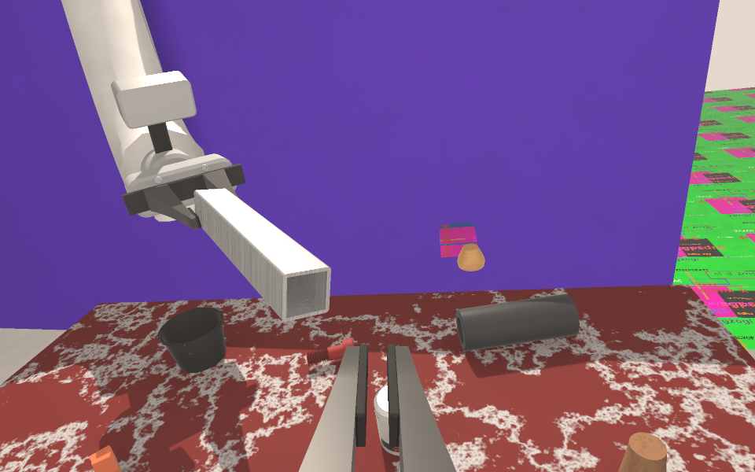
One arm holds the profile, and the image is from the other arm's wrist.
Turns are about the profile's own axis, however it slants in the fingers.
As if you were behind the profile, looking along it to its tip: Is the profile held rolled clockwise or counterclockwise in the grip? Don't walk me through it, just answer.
counterclockwise
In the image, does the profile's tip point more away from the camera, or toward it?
toward
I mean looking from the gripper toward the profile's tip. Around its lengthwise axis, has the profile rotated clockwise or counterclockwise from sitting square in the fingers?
counterclockwise
